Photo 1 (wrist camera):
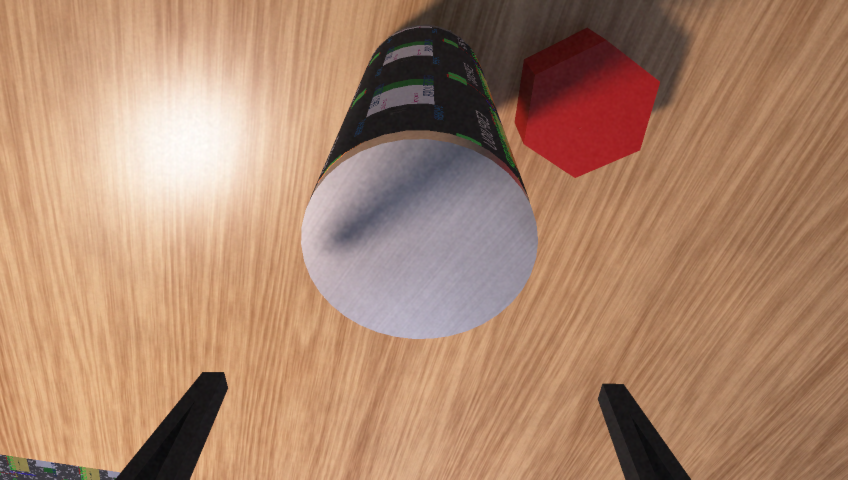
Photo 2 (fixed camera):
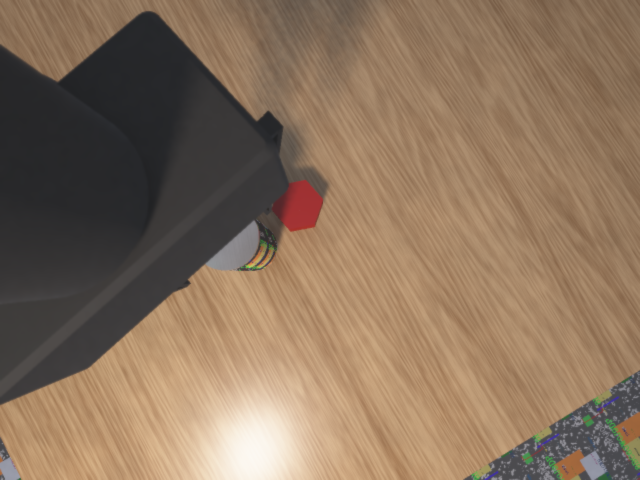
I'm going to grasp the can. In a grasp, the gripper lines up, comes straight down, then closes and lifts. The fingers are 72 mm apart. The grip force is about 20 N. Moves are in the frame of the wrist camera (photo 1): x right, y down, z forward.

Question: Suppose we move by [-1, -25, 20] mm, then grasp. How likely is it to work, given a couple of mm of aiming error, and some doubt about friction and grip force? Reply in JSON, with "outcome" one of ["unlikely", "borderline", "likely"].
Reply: {"outcome": "borderline"}

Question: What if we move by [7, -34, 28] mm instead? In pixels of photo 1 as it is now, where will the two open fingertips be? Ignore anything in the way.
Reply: [300, 212] and [590, 221]

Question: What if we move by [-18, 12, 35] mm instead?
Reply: [208, 391] and [484, 399]
